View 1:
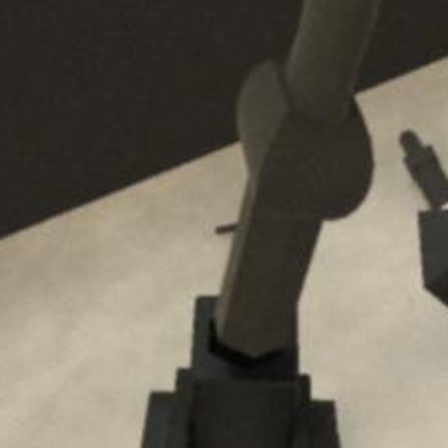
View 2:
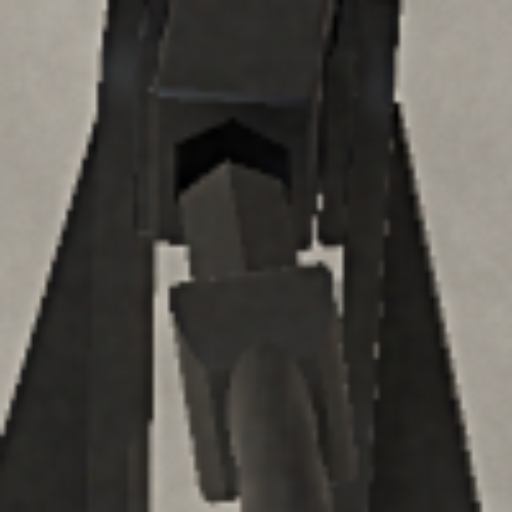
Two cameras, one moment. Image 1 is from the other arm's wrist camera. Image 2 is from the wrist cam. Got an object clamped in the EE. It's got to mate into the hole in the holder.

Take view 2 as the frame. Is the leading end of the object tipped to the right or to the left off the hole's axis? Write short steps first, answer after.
Leading end at (233, 211)
30 mm back along its center line: (276, 453)
If it were straight, that would be at (187, 507)
The difference has a component of 79.6 px to the right
At about 17.85 px/mm, that's 79.6 / 17.85 = 4.5 mm
Its tail end leans asin(4.5 / 30) = 9° that way, so its leading end points to the left
So: Left

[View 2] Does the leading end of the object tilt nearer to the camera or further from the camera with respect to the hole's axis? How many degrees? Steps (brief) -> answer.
Leading end at (233, 211)
30 mm back along its center line: (276, 453)
If it were straight, that would be at (187, 507)
The difference has a component of 60.1 px nearer to the camera
At about 13.71 px/mm, that's 60.1 / 13.71 = 4.4 mm
Its tail end leans asin(4.4 / 30) = 8° that way, so its leading end points further from the camera
So: 8 degrees further

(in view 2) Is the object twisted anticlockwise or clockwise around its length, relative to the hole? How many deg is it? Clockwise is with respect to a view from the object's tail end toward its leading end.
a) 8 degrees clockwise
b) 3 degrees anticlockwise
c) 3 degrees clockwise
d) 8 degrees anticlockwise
d

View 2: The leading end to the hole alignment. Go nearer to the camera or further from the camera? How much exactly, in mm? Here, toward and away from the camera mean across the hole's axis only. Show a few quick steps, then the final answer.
View 2: leading end at (233, 211), hole at (232, 175)
View 1: leading end at (249, 331), hole at (245, 337)
Let g be the gap along the axis, d the offset away from view 2's camera, and s the offset to the right in view 2
s ≈ 0.5 mm
In view 2 it looks 2.3 mm out along the axis: 0.55 g + 0.84 d = 2.3
In view 1 it looks 0.6 mm out along the axis: 0.66 g - 0.75 d - 0.08 s = 0.6
Solving: g = 2.3 mm, d = 1.2 mm
So: 1.2 mm nearer
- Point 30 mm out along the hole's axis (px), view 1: (258, 91)
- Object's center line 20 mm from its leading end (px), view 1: (296, 161)
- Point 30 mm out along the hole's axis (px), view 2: (185, 464)
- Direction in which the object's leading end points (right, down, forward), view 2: [-0.10, -0.54, 0.84]
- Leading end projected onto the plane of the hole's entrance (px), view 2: (236, 192)
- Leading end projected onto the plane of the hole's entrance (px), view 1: (248, 346)

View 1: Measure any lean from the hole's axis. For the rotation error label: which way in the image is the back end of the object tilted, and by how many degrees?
Right, 9°
